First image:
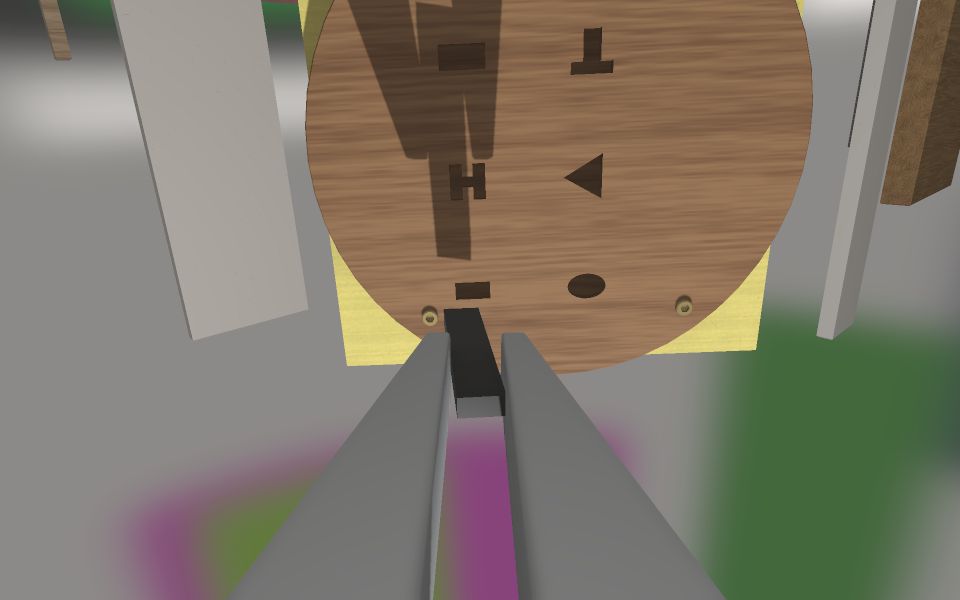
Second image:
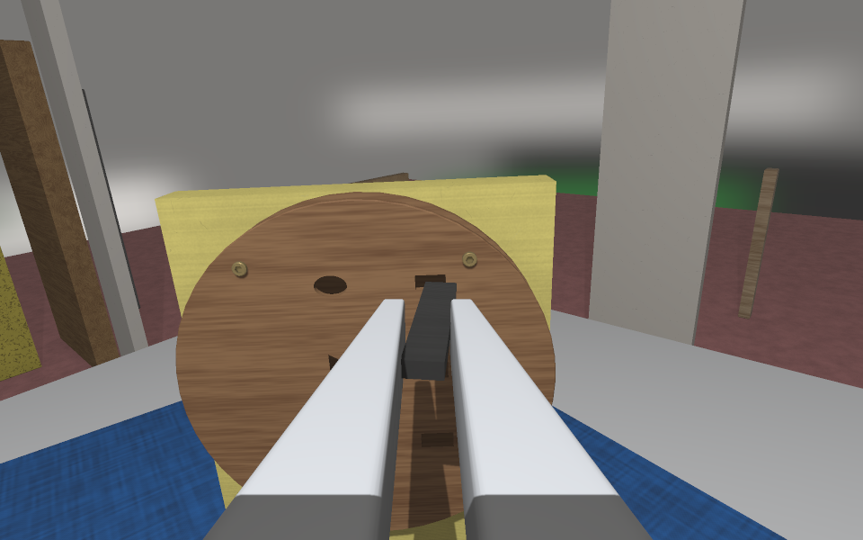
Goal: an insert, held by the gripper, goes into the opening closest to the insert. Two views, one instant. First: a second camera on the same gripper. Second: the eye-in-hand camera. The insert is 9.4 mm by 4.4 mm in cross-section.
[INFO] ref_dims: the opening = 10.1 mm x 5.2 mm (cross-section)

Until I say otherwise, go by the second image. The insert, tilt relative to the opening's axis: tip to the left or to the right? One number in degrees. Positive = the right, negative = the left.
6
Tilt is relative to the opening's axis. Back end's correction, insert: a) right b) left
a
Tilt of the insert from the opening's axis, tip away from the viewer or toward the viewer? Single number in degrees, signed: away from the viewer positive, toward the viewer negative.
1
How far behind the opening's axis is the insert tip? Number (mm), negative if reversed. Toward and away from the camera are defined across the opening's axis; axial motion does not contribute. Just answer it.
-3
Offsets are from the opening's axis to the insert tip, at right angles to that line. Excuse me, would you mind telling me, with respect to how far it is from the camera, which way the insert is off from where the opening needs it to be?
Too near the camera
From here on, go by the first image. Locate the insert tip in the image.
(461, 315)
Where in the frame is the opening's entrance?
(472, 290)
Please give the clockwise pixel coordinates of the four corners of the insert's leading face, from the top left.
(443, 308), (478, 307), (478, 322), (443, 324)
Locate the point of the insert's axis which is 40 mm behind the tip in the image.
(477, 387)
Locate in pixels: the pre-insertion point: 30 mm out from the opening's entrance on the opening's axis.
(472, 329)
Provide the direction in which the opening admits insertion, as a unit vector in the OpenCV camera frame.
[0.00, -0.33, 0.94]
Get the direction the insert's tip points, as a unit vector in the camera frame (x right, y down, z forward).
[-0.11, -0.34, 0.94]
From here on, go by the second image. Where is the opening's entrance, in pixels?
(430, 282)
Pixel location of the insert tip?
(440, 289)
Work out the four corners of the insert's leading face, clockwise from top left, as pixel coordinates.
(425, 281), (456, 282), (456, 296), (425, 295)
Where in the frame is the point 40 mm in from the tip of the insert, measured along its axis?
(426, 352)
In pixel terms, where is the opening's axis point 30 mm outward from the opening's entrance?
(431, 321)
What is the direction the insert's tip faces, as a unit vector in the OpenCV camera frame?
[0.11, -0.32, 0.94]
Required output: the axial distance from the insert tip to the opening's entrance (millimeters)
13 mm
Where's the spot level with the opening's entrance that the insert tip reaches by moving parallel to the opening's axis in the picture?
(439, 274)
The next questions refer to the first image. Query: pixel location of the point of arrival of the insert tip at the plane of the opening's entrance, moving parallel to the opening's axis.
(462, 299)
